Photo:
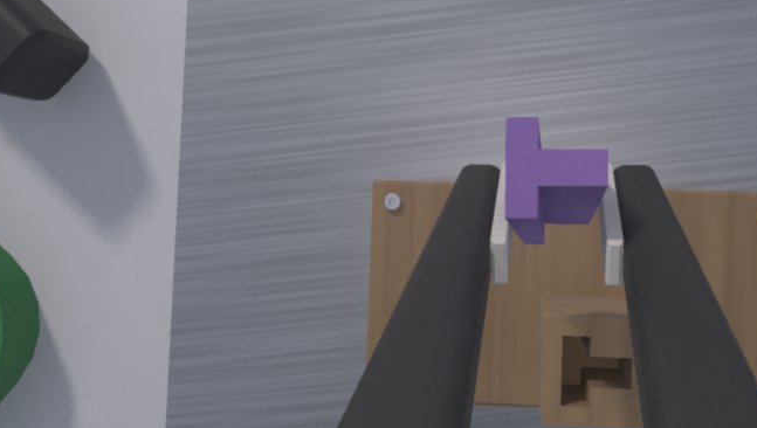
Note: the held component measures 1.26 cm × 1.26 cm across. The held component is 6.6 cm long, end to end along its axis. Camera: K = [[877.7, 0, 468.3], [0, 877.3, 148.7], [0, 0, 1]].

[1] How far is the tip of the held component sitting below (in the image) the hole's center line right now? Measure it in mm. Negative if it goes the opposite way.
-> -32.8
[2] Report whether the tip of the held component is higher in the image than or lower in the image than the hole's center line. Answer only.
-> Higher
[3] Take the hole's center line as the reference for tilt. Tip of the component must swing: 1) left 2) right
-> 1
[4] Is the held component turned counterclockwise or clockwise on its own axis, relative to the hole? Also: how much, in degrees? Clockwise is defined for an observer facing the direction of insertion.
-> 1 degree counterclockwise
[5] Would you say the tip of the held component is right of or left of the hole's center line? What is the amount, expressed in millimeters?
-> 8.5 mm left
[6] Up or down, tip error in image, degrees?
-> Down 6°
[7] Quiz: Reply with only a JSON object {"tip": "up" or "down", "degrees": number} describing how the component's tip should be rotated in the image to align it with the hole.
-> {"tip": "up", "degrees": 6}
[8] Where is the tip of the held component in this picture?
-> x=556, y=212
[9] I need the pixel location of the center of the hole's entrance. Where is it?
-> x=596, y=372
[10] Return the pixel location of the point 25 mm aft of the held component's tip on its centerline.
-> x=556, y=200
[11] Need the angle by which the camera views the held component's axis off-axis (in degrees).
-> 5
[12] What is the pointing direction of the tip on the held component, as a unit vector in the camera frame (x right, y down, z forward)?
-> [0.10, 0.16, 0.98]
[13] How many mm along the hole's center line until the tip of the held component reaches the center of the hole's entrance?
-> Hard to tell from nearly end-on: about 0 to 19 mm. A look from the side would help.
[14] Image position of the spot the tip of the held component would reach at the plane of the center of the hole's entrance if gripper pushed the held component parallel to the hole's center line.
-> x=554, y=211
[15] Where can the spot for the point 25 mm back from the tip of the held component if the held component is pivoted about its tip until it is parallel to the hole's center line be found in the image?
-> x=564, y=214
